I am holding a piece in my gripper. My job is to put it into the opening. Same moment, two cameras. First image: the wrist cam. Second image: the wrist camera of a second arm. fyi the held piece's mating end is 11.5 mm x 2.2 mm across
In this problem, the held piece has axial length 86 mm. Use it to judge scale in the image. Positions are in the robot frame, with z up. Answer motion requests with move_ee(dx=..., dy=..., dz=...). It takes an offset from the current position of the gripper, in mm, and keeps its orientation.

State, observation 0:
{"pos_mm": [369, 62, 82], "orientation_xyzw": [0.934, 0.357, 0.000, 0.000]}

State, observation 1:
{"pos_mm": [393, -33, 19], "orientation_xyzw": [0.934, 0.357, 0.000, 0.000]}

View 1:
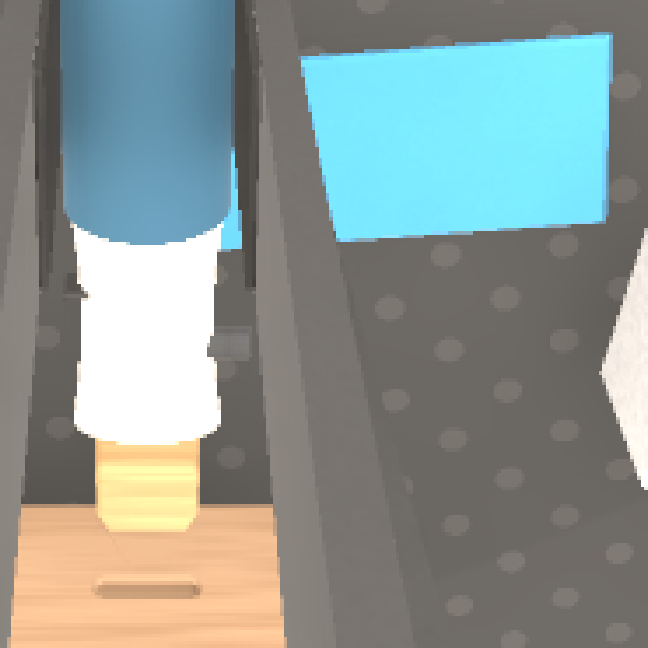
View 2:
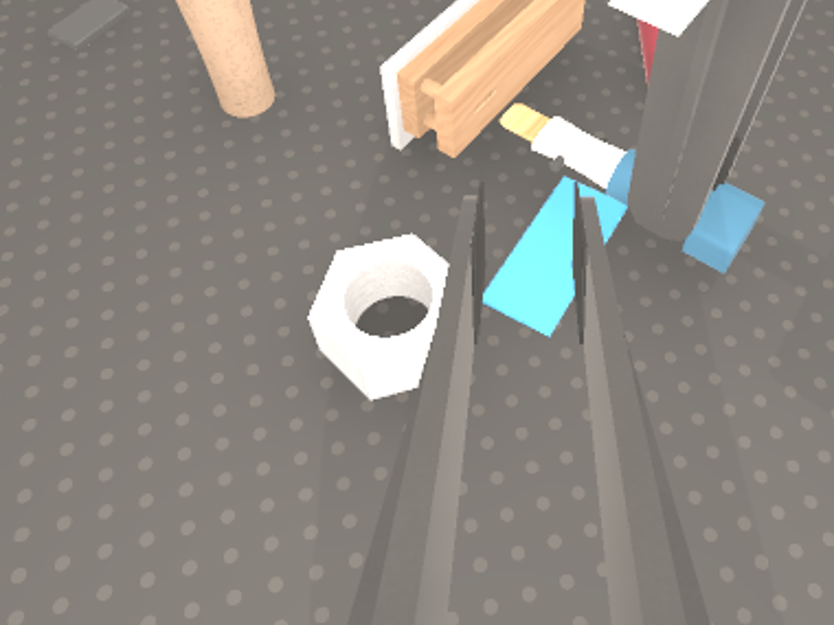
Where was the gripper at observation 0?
[369, 62, 82]
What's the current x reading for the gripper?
393
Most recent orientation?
[0.934, 0.357, 0.000, 0.000]
